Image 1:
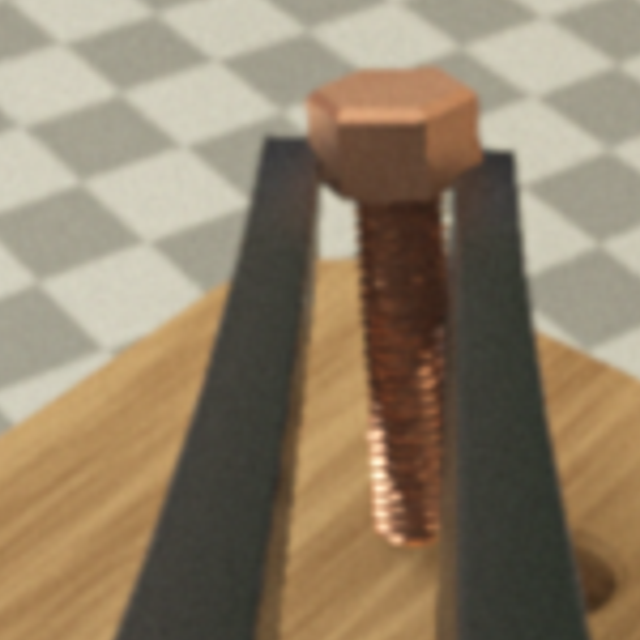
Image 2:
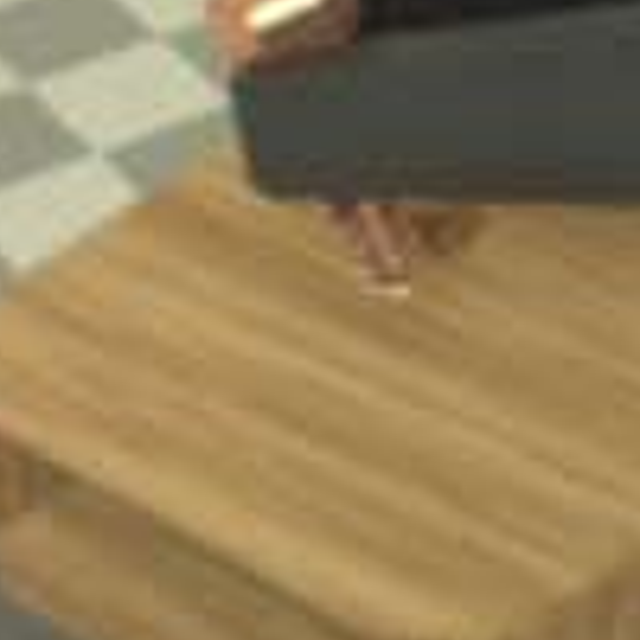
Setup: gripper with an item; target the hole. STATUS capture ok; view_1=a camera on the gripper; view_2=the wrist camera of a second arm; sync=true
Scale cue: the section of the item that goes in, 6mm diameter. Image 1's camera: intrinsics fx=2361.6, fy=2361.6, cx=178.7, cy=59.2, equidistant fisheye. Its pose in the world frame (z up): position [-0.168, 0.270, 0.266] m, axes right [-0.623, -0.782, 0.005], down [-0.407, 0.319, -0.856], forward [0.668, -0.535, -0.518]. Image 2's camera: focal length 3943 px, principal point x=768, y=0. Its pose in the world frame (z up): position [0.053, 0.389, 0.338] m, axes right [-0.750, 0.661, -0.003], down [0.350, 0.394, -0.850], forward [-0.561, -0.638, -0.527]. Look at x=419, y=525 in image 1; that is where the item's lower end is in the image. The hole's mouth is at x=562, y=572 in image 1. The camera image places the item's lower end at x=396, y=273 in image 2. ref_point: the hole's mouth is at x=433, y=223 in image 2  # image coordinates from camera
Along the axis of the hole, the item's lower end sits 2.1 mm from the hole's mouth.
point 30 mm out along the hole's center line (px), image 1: x=614, y=198
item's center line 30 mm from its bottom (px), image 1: x=391, y=93
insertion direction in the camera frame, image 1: [0.00, 0.86, 0.52]
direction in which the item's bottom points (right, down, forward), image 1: [0.09, 0.95, 0.28]
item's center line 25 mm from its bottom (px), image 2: x=291, y=28
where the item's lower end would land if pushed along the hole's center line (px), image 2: x=398, y=295
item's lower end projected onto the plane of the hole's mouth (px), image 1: x=417, y=548
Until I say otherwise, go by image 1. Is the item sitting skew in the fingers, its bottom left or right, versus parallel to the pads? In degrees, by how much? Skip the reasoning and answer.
right, 7 degrees
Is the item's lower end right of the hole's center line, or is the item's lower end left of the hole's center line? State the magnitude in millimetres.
left, 10 mm
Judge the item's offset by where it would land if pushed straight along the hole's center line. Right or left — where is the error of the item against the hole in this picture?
Left
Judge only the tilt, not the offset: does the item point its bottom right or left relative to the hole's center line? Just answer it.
right
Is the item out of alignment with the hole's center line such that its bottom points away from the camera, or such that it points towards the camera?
towards
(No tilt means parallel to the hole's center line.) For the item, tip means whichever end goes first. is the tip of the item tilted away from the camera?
no
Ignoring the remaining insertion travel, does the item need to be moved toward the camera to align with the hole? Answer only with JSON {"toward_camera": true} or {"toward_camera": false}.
{"toward_camera": true}
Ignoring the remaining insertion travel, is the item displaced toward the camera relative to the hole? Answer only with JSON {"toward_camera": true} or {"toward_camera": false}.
{"toward_camera": false}
